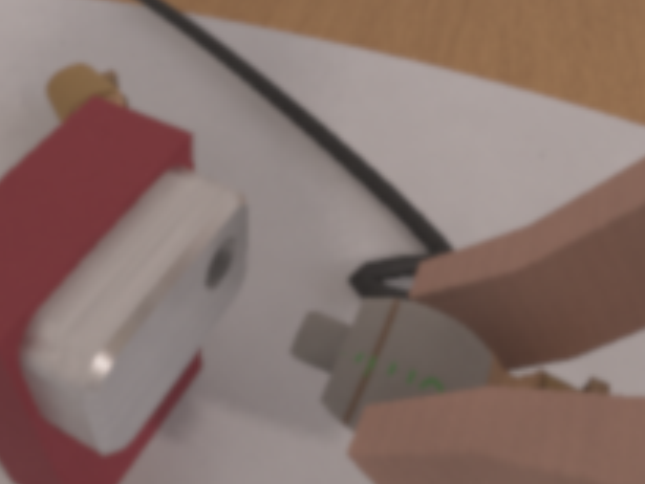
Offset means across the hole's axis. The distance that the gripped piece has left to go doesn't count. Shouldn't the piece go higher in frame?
Yes
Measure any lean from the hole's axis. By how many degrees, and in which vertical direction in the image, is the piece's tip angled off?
2° down
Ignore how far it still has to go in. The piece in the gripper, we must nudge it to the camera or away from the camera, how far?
To the camera, 9 mm.
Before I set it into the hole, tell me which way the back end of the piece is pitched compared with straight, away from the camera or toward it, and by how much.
Away from the camera by 7°
